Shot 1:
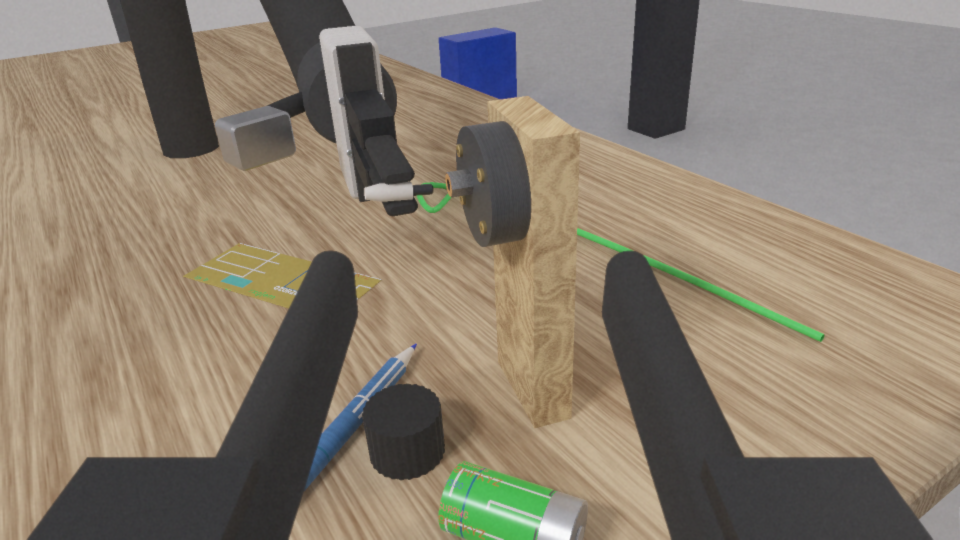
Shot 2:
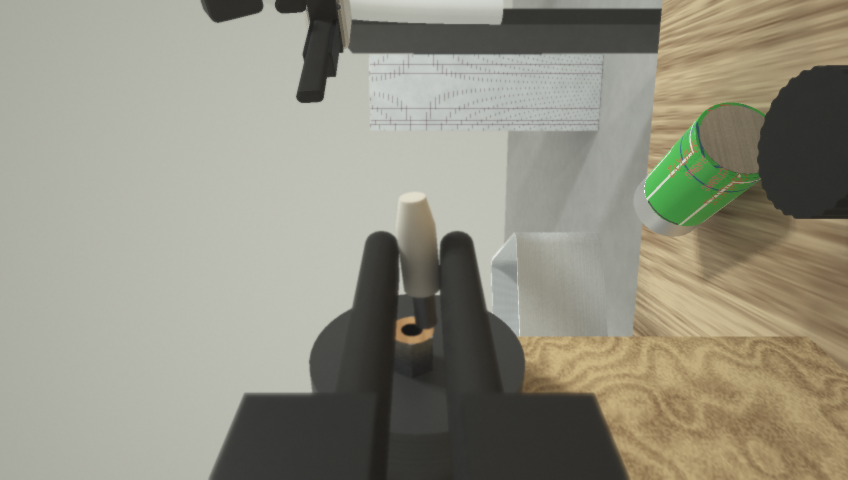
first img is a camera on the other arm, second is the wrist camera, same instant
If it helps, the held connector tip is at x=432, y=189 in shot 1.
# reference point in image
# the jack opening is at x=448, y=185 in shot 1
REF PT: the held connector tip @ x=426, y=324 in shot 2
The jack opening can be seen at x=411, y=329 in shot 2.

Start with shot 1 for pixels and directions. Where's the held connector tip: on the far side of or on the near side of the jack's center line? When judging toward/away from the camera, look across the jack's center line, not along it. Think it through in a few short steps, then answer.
Shot 1: tip at x=432, y=189, jack at x=448, y=185
Shot 2: tip at x=426, y=324, jack at x=411, y=329
Let g be the gap along the axis, d the offset away from shot 1's camera, and s the offset downward in shot 1
s ≈ 0.7 mm
In shot 1 it looks 8.3 mm out along the axis: 0.98 g + 0.21 d = 8.3
In shot 2 it looks 1.2 mm out along the axis: 0.8 g - 0.55 d + 0.23 s = 1.2
Solving: g = 6.8 mm, d = 8.0 mm
Final answer: far side
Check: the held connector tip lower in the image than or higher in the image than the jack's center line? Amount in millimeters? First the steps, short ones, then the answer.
Tip at x=432, y=189, jack at x=448, y=185
Gap along the axis ≈ 6.7 mm
Pushed straight in, it lands at x=445, y=186
Its miss has a component of 1.3 px toward the bottom of the picture
Scale that way ≈ 2.01 px/mm
Offset = 1.3 / 2.01 = 0.6 mm
Final answer: 0.6 mm lower
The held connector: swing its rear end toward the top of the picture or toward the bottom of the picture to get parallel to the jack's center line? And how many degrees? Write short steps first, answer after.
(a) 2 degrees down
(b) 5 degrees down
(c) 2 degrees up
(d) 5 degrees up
Tip at x=432, y=189
30 mm back along its center line: x=373, y=193
If it were straight, that would be at x=373, y=198
The difference has a component of 5.6 px toward the top of the picture
At about 2.05 px/mm, that's 5.6 / 2.05 = 2.7 mm
Its rear end leans asin(2.7 / 30) = 5° that way, so its tip points toward the bottom of the picture
Final answer: b
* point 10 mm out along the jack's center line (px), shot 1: x=429, y=188
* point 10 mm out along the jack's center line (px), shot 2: x=411, y=298
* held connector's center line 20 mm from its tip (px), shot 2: x=418, y=253
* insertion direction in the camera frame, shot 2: [0.00, 0.89, 0.46]
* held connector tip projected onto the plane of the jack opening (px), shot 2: x=426, y=346
